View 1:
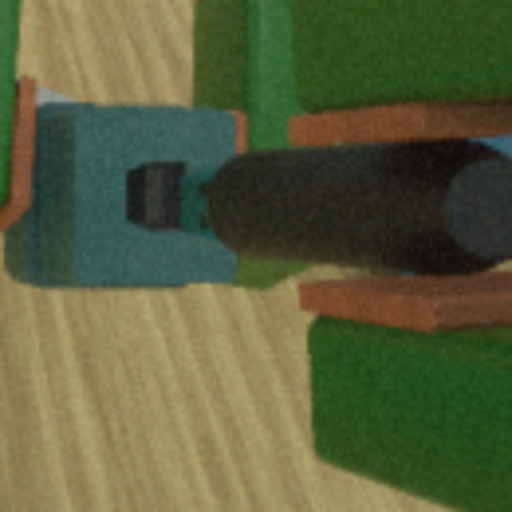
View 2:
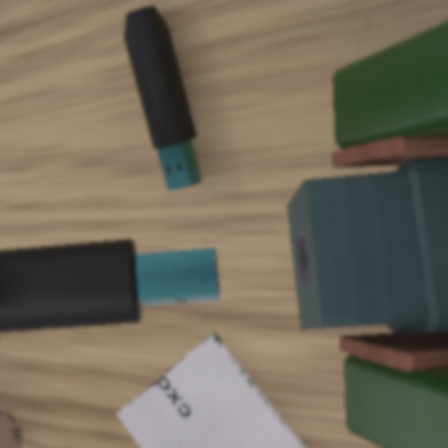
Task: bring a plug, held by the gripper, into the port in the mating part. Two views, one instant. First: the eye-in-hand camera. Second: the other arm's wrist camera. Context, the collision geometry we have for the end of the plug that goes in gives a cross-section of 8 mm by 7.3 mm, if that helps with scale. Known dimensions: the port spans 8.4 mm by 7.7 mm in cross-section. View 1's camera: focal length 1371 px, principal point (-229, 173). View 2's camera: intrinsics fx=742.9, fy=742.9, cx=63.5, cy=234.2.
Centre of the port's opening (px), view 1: (156, 196)
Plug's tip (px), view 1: (211, 202)
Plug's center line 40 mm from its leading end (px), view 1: (431, 207)
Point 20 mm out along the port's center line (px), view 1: (234, 196)
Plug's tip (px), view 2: (217, 274)
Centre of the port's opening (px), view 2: (302, 259)
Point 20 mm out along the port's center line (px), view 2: (165, 270)
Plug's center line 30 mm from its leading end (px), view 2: (22, 289)
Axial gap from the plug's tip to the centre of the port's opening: 12.4 mm
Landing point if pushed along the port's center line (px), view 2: (302, 267)
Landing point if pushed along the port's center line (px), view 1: (165, 202)
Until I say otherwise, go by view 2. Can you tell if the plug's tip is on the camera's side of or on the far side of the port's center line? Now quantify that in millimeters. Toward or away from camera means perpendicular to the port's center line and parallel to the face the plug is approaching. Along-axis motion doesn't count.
Far side, 0.6 mm
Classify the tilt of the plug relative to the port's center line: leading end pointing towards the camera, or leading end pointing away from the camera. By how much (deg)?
Towards, 0.2°
